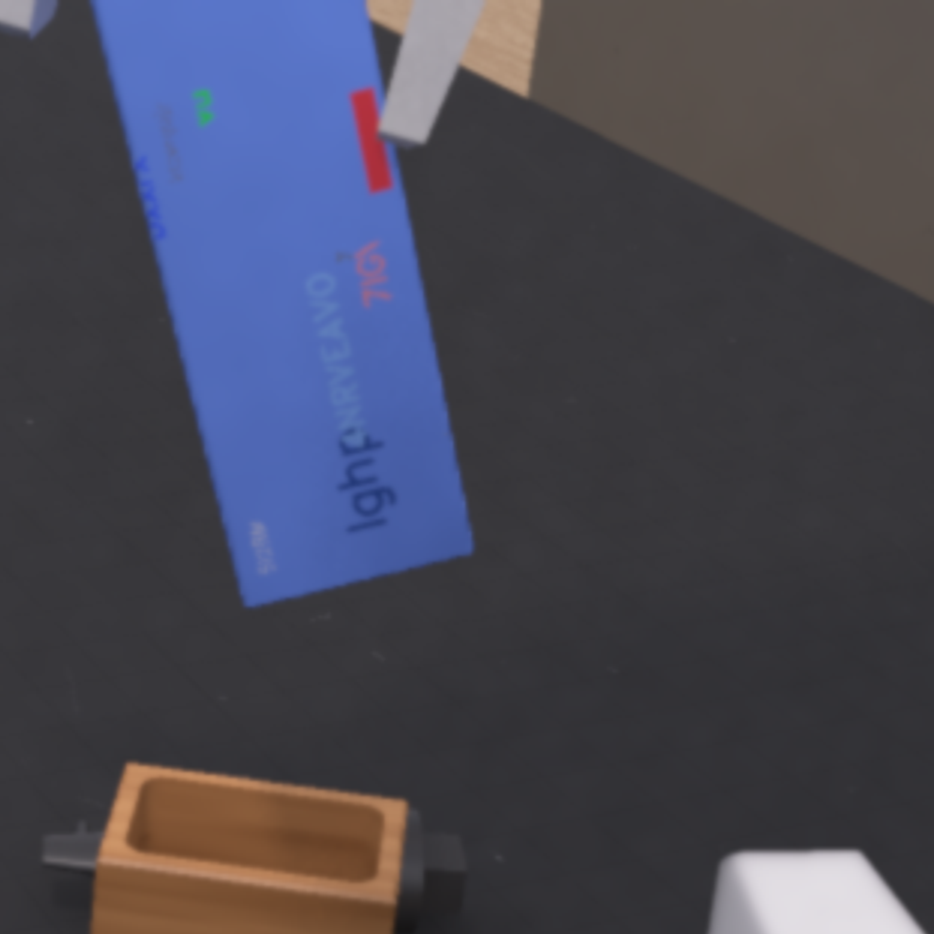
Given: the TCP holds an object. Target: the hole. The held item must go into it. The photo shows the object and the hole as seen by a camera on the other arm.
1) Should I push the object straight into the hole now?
No. Tilt the object's top 18° right, pivoting on its bottom. Twist it 11° clockwise, as seen from its top. Shift the object 6.3 mm left. Then slide it straight in.
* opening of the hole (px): (256,828)
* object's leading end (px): (352,554)
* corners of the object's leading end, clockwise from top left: (235,556), (456,501), (475,553), (244,610)
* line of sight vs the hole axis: 59°
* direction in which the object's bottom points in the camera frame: [0.25, 0.82, 0.52]
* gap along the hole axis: 31.9 mm
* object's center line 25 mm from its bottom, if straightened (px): (384,310)
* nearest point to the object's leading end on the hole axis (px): (288,551)
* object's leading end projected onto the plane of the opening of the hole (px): (316,831)
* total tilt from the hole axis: 18°
